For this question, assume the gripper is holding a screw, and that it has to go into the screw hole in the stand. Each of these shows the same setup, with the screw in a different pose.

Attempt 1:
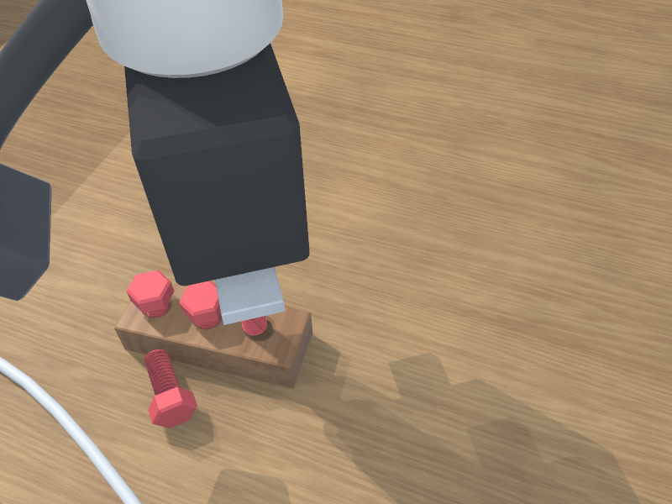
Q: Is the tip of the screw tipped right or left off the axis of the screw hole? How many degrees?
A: 0 degrees

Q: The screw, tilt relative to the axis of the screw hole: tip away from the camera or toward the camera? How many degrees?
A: 0 degrees

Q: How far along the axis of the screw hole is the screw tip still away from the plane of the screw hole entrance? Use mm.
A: 3.0 mm

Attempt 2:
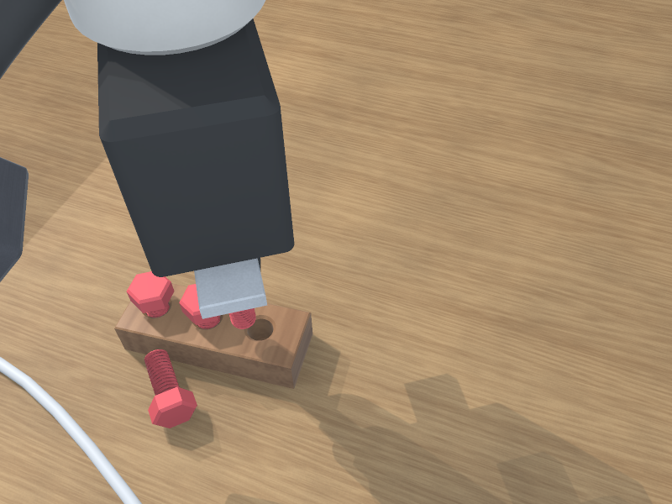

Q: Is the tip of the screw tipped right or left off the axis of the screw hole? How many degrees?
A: 0 degrees

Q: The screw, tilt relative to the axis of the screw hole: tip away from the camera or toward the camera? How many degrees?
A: away, 1 degree

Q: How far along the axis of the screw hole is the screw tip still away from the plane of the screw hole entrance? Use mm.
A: 13.7 mm

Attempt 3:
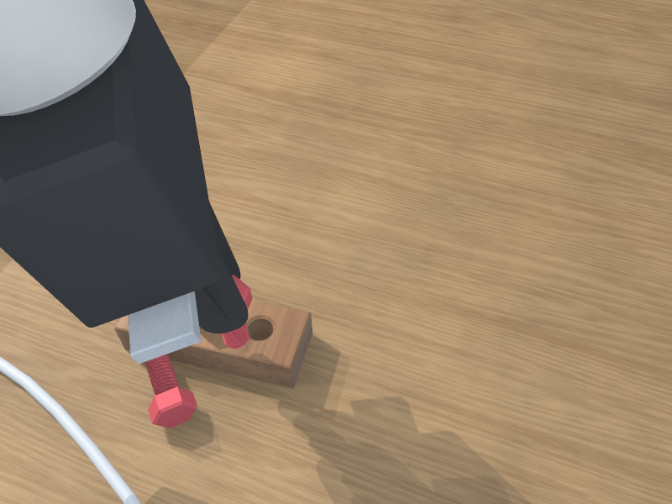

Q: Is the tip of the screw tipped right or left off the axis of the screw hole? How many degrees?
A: 0 degrees

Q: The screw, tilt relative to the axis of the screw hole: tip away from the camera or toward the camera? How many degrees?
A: 0 degrees

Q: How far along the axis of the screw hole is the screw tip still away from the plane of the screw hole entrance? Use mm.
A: 11.6 mm

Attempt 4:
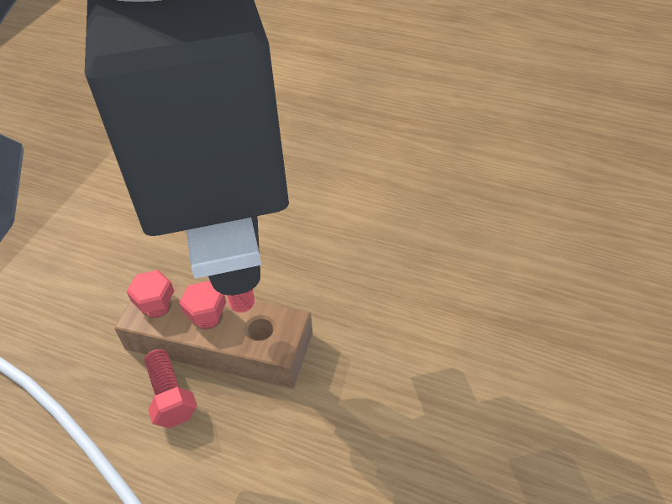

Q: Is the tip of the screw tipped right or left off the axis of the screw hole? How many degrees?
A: 0 degrees

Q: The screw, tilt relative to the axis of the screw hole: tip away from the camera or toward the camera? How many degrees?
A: away, 3 degrees

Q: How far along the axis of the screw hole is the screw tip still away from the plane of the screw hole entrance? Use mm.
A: 22.3 mm

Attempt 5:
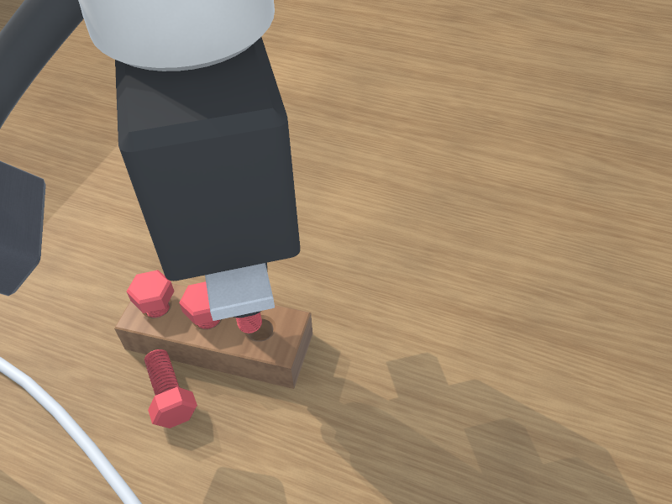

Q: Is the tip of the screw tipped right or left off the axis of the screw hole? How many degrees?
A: 0 degrees

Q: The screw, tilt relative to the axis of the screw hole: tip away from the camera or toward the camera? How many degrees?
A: away, 2 degrees

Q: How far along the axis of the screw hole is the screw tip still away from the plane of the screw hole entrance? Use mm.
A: 4.3 mm

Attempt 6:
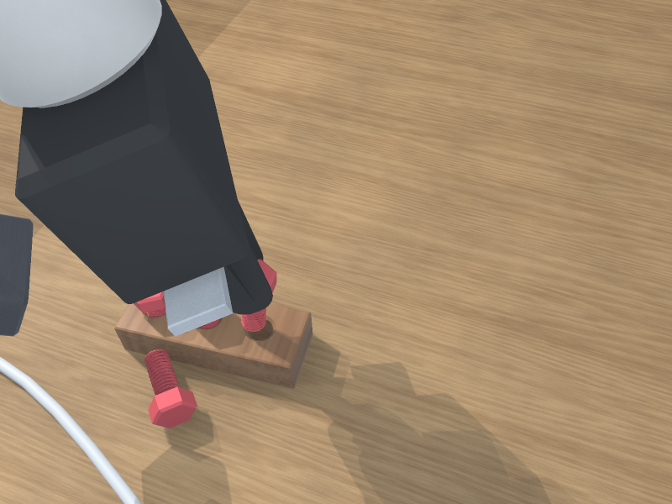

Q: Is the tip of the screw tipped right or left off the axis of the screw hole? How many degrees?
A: left, 6 degrees

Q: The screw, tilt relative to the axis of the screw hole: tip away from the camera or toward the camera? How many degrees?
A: toward, 1 degree

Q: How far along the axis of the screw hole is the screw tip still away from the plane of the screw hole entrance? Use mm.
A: 6.2 mm

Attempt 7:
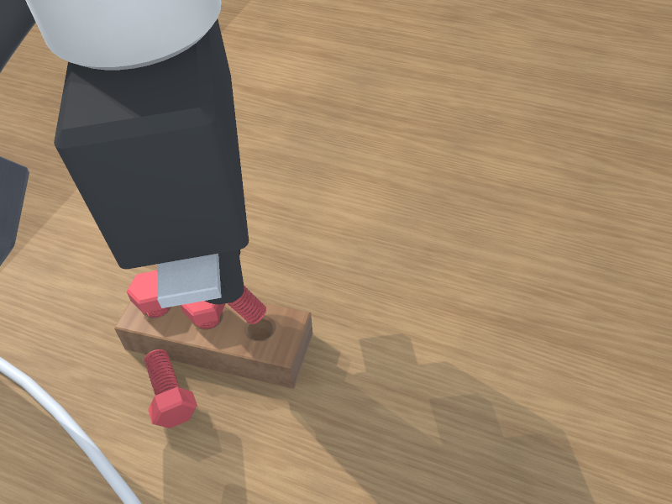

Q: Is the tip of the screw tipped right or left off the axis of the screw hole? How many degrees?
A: right, 29 degrees

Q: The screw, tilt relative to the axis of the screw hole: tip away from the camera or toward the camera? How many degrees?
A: toward, 18 degrees

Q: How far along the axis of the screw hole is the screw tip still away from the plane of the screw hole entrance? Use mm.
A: 5.1 mm

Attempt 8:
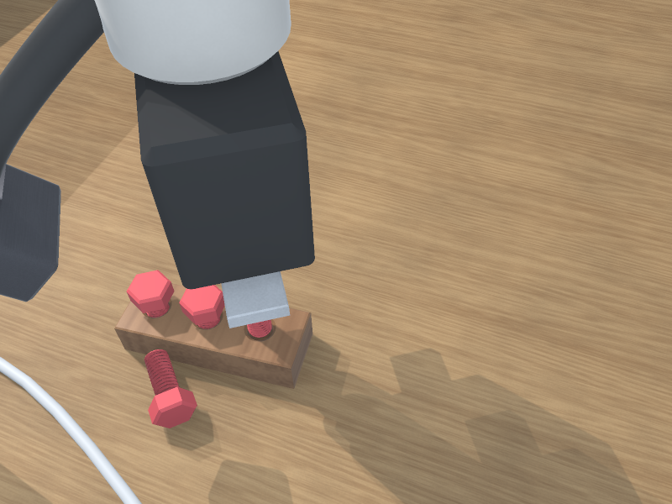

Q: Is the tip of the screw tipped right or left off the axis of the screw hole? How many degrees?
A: 0 degrees

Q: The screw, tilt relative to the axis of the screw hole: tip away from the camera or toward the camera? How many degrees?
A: 0 degrees

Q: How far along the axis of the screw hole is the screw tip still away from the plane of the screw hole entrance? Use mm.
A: 0.2 mm
